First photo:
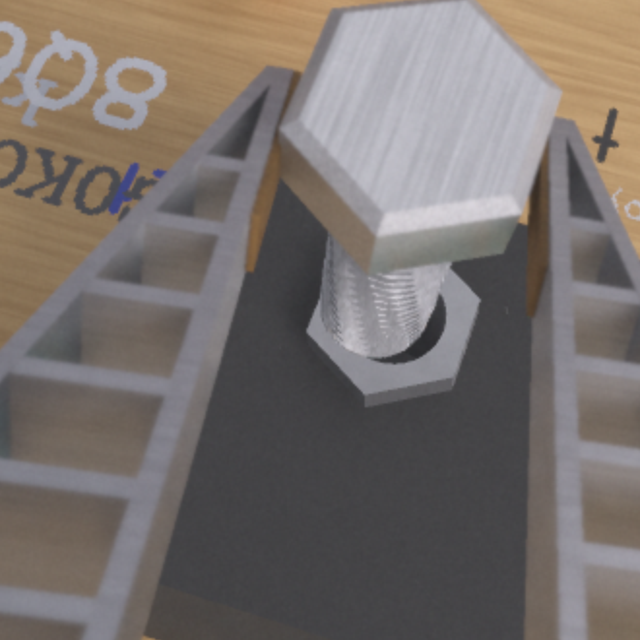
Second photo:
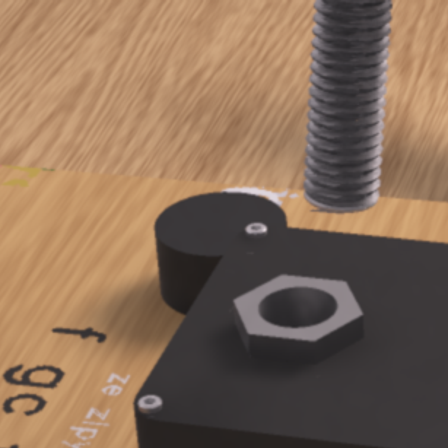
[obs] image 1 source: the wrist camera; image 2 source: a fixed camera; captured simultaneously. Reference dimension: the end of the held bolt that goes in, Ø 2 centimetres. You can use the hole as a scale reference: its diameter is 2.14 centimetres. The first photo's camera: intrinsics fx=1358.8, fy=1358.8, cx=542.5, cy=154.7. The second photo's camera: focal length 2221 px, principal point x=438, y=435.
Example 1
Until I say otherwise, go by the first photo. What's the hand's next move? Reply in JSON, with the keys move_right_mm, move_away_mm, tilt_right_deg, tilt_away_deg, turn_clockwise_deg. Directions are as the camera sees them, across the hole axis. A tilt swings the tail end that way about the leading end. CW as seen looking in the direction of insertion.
{"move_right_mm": 3.7, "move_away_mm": 12.7, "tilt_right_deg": -4, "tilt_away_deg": 6, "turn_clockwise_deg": 0}
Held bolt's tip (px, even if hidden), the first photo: x=375, y=306
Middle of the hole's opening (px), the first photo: x=394, y=315
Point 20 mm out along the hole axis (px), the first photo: x=395, y=274
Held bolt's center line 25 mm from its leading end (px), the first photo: x=386, y=260
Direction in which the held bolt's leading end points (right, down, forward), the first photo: [-0.19, 0.40, 0.90]
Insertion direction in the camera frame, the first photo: [-0.11, 0.49, 0.86]
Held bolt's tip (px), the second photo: x=340, y=198
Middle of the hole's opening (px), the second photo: x=297, y=307
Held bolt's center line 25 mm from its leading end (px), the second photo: x=346, y=107
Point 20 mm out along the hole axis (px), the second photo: x=293, y=241
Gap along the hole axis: 34.0 mm
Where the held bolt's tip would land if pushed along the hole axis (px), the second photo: x=345, y=311
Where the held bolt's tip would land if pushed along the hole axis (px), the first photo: x=375, y=373
